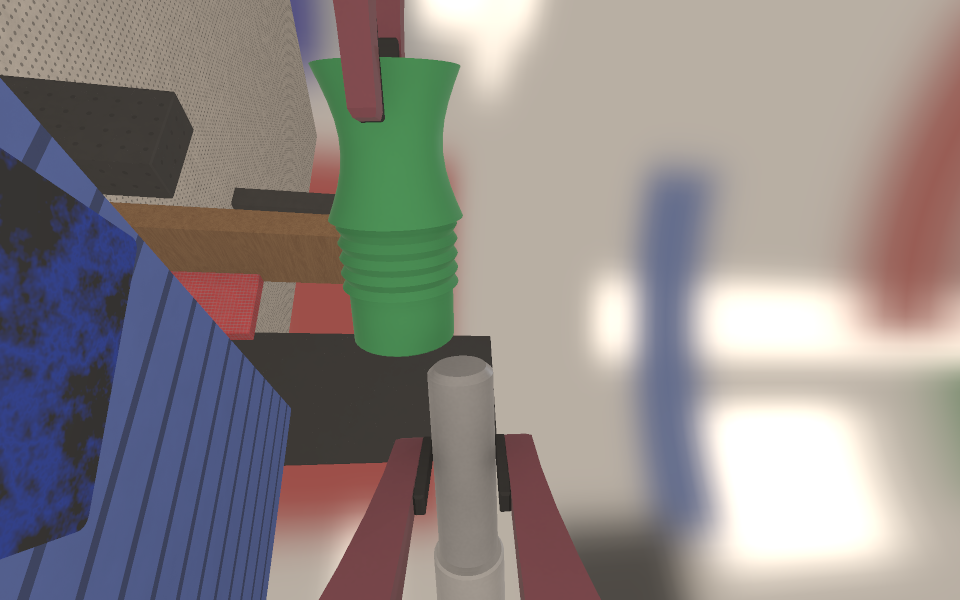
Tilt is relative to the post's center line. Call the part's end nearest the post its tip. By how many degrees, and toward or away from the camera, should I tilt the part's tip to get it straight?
6.7 degrees, toward the camera.
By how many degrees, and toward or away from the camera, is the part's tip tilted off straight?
6.7 degrees, away from the camera.
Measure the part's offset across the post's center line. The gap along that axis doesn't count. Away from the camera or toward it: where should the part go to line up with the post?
Toward it
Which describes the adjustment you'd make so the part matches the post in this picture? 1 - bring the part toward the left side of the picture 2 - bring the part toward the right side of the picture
2
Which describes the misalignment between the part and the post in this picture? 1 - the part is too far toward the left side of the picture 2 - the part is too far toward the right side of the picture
1
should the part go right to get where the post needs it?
yes
